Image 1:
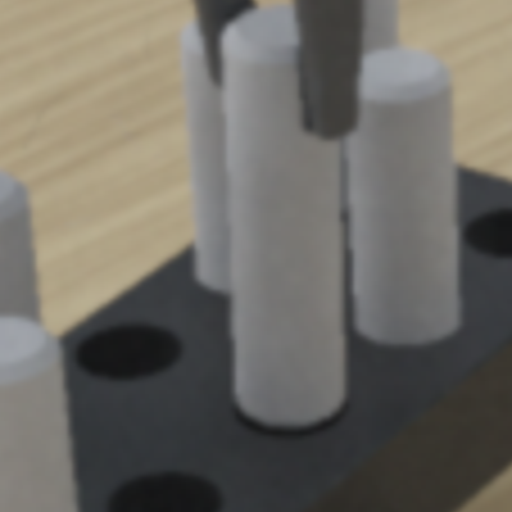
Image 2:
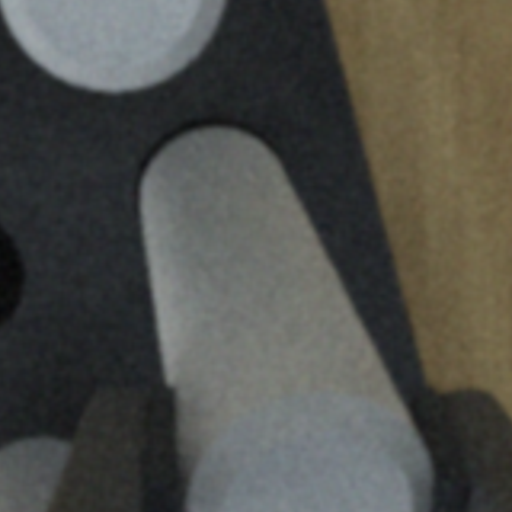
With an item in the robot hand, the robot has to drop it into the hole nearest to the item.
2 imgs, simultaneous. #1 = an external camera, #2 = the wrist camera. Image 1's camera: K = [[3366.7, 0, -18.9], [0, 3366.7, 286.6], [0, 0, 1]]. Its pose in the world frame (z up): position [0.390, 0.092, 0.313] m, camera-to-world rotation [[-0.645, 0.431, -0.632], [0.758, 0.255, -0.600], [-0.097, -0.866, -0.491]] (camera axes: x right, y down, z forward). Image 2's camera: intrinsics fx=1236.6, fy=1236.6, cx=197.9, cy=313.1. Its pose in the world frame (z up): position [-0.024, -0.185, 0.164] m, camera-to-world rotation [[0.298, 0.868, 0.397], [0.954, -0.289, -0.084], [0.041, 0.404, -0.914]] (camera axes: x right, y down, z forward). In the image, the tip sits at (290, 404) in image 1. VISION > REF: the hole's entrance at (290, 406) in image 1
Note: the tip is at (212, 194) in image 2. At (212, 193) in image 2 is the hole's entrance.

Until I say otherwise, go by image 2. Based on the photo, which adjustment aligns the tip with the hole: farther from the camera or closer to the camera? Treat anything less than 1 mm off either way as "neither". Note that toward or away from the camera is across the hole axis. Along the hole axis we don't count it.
neither
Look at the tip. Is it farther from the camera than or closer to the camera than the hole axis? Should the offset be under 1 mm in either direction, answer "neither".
neither
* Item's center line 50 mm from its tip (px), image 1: (282, 135)
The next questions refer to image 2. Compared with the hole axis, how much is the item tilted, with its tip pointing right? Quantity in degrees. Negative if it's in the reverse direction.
-3
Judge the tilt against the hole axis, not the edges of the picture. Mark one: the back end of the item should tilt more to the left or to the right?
left
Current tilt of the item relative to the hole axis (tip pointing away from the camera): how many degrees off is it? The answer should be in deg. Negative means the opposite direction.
-1
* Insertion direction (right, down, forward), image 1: [0.10, 0.87, 0.49]
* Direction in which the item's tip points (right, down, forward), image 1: [0.07, 0.84, 0.53]
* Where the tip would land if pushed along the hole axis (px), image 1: (290, 406)
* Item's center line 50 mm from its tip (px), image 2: (275, 389)
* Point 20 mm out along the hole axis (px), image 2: (222, 253)
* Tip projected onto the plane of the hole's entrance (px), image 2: (212, 193)
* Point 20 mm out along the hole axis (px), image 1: (284, 299)
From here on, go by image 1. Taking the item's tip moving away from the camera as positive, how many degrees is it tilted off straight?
3°
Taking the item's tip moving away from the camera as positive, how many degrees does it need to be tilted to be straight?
-3°
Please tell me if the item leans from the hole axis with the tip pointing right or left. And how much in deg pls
Left, 1 degree
